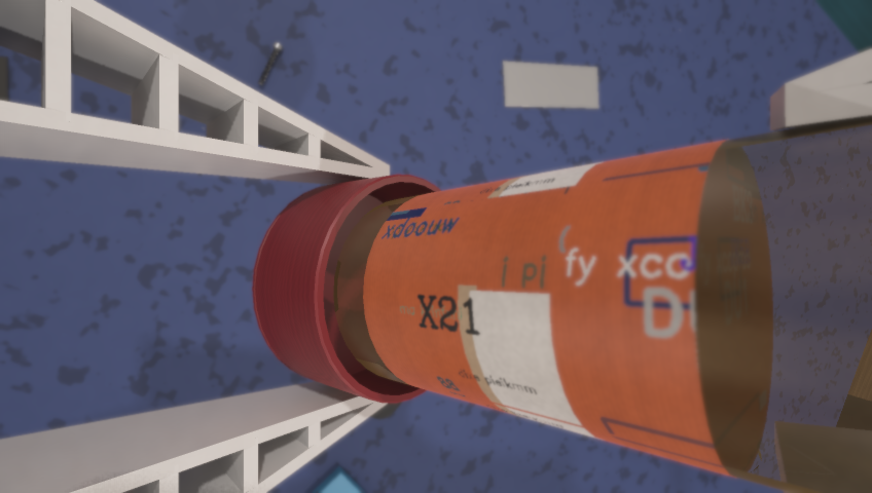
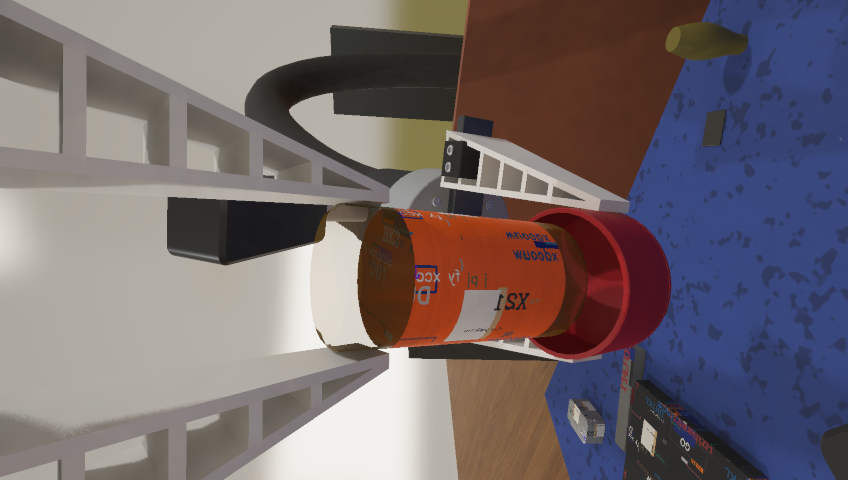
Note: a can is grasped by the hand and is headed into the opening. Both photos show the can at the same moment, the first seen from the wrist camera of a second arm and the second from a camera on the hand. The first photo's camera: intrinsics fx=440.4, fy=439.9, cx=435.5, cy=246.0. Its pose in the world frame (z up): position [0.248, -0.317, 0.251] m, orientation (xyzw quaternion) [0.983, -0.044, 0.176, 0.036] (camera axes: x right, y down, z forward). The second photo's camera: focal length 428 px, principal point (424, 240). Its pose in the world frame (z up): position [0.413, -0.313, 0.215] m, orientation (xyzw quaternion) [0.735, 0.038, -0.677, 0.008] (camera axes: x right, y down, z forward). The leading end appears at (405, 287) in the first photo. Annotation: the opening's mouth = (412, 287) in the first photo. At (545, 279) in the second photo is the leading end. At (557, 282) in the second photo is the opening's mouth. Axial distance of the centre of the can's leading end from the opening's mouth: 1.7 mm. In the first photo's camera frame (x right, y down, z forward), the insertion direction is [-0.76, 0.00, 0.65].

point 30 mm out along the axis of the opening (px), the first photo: (534, 297)
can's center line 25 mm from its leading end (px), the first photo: (500, 292)
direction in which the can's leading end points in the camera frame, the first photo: [-0.70, 0.04, 0.71]
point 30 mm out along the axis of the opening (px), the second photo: (490, 288)
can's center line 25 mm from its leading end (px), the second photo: (486, 278)
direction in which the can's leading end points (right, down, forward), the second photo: [0.87, 0.06, 0.49]
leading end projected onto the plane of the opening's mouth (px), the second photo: (549, 279)
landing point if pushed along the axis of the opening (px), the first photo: (400, 287)
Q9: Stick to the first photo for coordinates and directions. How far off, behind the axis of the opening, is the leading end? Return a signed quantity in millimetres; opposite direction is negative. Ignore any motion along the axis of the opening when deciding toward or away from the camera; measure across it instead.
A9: -3.7
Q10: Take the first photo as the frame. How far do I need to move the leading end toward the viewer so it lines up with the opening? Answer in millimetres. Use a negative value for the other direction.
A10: -3.7
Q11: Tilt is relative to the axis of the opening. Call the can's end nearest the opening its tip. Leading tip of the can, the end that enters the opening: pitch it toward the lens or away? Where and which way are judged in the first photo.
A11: Toward the lens
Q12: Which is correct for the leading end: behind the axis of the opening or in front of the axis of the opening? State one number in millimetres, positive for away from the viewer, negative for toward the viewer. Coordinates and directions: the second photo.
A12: 3.4
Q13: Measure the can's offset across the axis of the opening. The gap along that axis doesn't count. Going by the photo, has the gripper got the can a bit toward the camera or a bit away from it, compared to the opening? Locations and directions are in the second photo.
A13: A bit away from the camera, 3.4 mm.
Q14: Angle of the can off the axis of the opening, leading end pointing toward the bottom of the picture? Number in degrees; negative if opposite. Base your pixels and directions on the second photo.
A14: 3.6
